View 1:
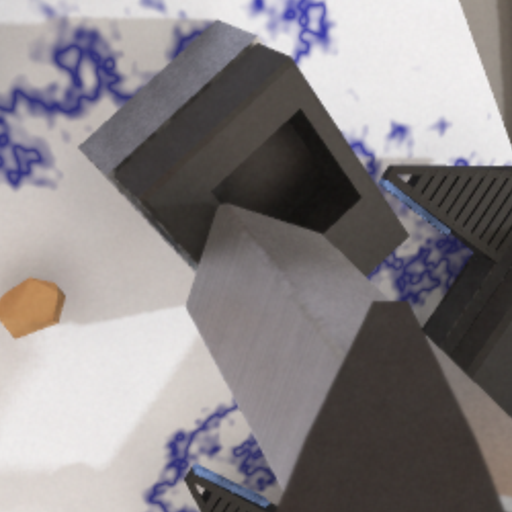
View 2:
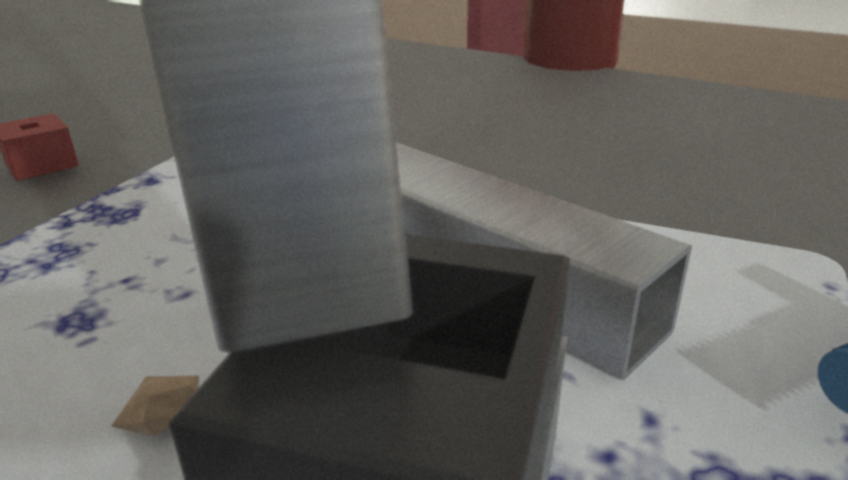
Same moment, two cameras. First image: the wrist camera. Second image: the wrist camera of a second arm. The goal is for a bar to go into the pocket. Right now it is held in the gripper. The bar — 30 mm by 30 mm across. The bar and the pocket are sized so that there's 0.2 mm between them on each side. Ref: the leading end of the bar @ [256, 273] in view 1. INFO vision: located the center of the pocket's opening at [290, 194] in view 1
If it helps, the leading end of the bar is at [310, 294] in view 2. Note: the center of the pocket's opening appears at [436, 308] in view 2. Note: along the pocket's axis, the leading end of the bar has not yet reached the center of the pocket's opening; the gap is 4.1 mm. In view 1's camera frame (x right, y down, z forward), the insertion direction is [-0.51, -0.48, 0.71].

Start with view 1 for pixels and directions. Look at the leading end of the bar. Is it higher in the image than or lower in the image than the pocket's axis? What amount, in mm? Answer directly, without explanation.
Lower, 17 mm
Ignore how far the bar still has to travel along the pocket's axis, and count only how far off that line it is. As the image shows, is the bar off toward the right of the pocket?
No
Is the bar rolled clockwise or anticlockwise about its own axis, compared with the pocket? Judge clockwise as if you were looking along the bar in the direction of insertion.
Anticlockwise
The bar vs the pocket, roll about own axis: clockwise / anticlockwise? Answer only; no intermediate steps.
Anticlockwise
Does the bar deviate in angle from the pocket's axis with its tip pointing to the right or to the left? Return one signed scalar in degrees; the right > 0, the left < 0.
8
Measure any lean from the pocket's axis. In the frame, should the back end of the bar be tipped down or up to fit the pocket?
down
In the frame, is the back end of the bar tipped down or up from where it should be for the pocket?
up
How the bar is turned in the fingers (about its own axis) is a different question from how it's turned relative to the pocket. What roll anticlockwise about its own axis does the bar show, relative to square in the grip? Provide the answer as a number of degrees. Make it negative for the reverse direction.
-24
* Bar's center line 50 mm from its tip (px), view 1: [315, 351]
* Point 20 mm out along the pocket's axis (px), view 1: [325, 218]
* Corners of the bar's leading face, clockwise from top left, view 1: [219, 200], [327, 235], [288, 338], [183, 311]
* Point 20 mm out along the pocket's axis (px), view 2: [435, 206]
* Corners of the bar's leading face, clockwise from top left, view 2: [222, 275], [379, 249], [415, 316], [217, 354]
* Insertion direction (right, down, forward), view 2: [0.01, 0.87, 0.49]
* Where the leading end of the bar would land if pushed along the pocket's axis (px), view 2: [312, 313]
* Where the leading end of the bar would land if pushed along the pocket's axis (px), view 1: [250, 267]
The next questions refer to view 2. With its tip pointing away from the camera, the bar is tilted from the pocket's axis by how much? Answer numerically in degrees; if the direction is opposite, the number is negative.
-8
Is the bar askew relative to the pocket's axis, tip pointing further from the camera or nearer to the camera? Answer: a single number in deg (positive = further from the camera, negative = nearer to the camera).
-8
